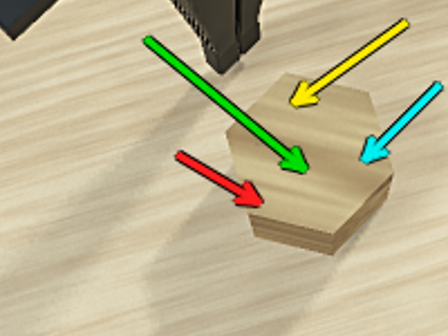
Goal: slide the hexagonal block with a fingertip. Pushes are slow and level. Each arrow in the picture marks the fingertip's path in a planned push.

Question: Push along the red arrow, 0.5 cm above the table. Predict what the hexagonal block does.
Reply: It slides, and turns counterclockwise by about 15° (seen from above).
